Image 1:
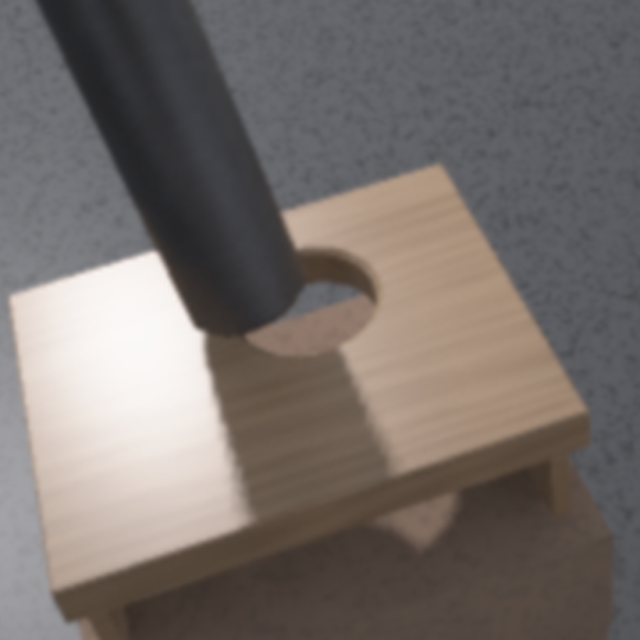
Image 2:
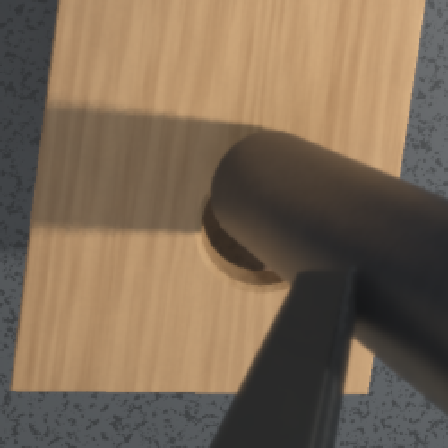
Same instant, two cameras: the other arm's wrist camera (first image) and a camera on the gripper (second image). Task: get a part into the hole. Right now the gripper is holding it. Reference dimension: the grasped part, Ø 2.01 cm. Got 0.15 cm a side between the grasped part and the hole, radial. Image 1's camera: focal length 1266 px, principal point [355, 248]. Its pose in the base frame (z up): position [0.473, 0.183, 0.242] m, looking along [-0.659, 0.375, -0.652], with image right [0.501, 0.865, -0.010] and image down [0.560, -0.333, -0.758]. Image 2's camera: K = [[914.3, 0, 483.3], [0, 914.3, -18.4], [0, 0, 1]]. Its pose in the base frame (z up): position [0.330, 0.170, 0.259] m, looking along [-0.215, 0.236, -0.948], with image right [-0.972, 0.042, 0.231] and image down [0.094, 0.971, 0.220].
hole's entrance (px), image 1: [305, 299]
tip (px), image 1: [252, 306]
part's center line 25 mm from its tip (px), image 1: [192, 172]
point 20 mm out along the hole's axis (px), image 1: [284, 208]
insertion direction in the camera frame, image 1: [0.14, 0.73, 0.67]
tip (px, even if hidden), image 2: [264, 185]
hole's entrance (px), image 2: [267, 226]
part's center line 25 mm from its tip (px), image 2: [315, 215]
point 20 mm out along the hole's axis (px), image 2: [270, 268]
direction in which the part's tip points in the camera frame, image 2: [-0.52, 0.00, 0.85]
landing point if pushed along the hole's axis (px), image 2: [264, 178]
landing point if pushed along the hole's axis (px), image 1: [257, 322]

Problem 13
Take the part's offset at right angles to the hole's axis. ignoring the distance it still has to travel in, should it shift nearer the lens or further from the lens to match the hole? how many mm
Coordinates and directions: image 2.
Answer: further from the lens, 9 mm

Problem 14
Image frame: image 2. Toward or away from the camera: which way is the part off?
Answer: Toward the camera

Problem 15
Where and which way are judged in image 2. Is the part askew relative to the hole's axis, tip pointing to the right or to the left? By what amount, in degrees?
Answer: 17° left

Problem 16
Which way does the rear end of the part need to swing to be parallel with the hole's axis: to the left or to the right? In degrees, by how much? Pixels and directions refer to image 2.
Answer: 17° left

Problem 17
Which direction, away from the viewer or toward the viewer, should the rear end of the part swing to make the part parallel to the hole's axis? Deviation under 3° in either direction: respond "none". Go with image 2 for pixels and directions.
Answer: away

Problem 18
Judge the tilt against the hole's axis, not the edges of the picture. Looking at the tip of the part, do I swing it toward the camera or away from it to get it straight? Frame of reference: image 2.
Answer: Toward

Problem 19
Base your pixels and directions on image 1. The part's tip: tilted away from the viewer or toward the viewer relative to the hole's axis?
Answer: toward
